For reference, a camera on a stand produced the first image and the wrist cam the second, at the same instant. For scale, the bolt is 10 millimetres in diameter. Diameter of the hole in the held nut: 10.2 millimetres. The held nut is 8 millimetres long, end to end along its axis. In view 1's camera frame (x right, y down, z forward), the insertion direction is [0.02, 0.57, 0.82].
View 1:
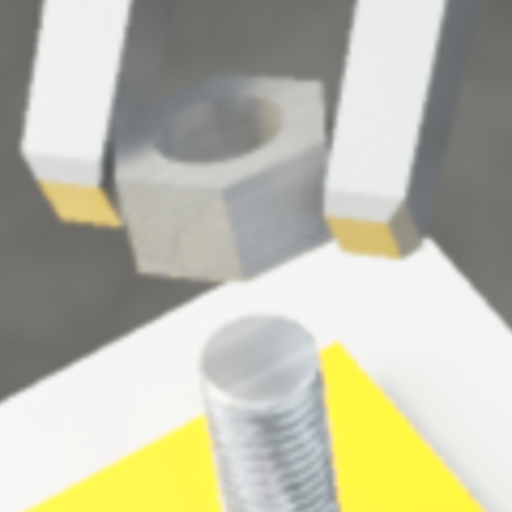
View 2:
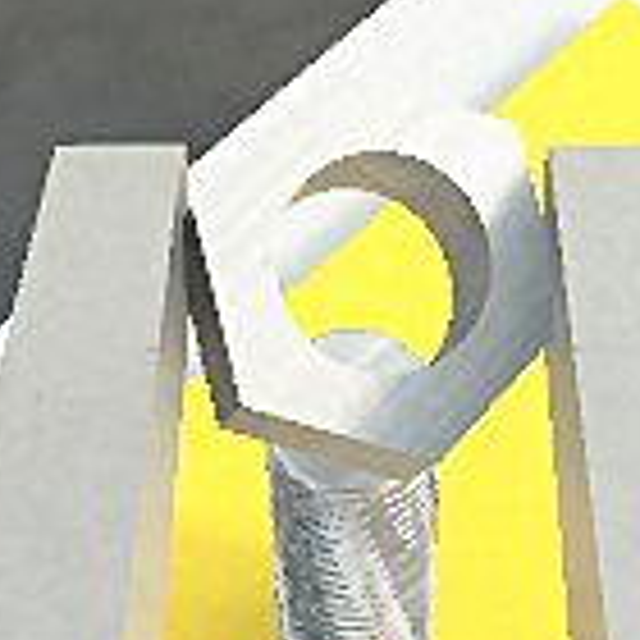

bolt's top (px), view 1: (258, 357)
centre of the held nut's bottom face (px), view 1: (243, 226)
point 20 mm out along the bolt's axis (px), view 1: (232, 192)
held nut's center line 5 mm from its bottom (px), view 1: (229, 169)
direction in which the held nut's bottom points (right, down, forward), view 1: [0.15, 0.80, 0.58]
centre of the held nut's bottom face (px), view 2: (350, 292)
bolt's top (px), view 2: (352, 408)
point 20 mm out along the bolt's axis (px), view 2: (350, 221)
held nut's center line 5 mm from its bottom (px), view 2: (369, 274)
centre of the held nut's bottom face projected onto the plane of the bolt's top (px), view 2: (352, 425)
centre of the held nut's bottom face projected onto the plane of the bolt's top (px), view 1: (261, 347)
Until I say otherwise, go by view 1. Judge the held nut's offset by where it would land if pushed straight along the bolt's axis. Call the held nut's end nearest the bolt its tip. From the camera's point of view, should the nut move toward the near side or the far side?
Toward the near side.
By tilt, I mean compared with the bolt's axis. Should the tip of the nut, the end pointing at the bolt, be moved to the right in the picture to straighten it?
No
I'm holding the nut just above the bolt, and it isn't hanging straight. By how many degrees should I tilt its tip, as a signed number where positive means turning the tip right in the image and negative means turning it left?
-4°
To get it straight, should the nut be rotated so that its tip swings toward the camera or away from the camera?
Away from the camera
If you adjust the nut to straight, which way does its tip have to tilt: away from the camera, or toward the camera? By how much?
Away from the camera, 20 degrees
